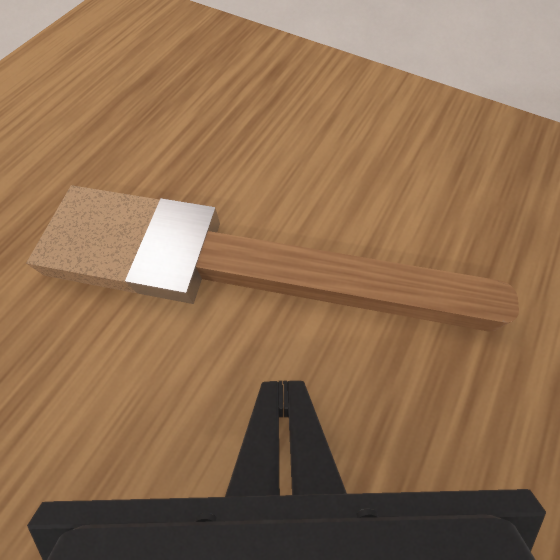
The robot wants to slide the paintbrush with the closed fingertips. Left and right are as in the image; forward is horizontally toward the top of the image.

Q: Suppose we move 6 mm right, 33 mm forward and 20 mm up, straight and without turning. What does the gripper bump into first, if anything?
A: Nothing
